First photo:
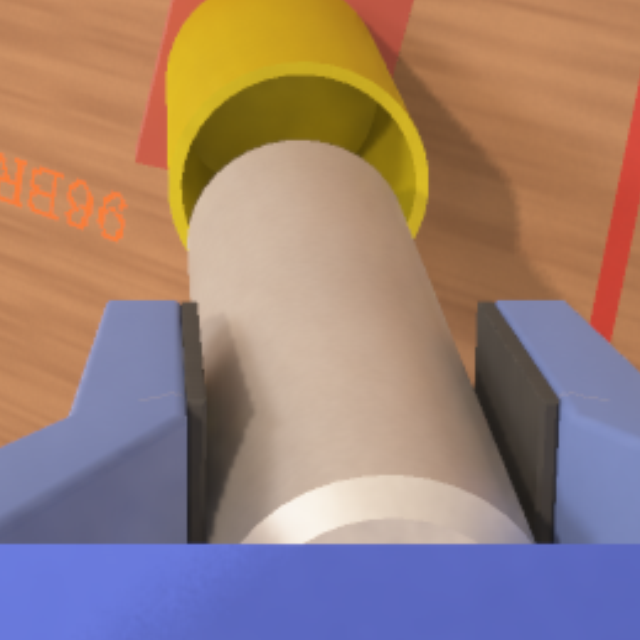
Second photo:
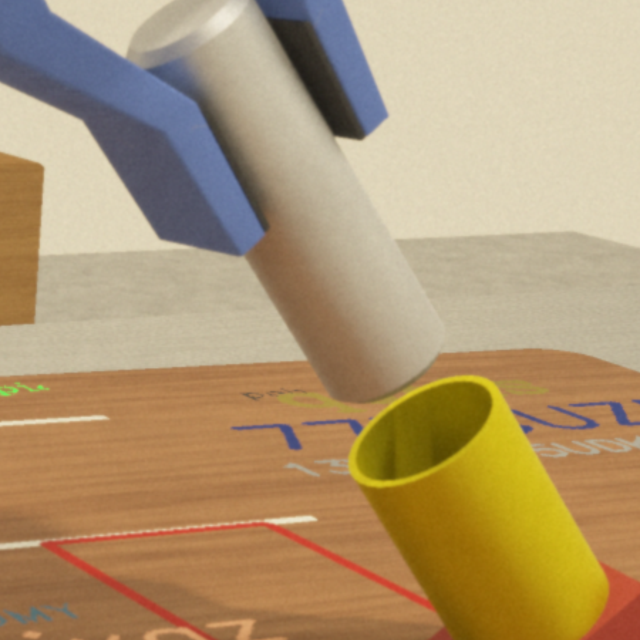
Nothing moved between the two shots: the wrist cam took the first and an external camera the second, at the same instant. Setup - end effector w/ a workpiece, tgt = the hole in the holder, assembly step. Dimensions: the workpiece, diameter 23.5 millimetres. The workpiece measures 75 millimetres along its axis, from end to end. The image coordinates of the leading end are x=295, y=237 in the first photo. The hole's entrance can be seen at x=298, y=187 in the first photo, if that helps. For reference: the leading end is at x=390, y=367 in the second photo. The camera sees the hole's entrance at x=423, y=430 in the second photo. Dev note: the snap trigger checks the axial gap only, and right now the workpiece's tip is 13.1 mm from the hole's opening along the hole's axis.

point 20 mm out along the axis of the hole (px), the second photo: x=371, y=342
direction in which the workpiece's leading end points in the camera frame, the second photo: [0.48, 0.77, 0.41]
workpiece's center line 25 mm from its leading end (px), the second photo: x=323, y=255
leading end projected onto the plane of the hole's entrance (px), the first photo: x=286, y=196
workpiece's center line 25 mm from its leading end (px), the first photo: x=316, y=333

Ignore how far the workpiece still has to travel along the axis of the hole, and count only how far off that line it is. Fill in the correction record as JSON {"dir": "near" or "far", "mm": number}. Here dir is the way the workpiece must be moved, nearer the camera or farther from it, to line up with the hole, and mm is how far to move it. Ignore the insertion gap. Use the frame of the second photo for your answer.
{"dir": "near", "mm": 1.6}
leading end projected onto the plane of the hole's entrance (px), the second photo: x=424, y=424

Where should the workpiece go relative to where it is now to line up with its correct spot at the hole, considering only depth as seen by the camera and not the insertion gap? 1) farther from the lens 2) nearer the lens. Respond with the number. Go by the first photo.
2

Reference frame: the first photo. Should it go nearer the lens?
Yes

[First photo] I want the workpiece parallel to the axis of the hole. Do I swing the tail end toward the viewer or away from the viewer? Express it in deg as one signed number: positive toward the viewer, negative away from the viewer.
0
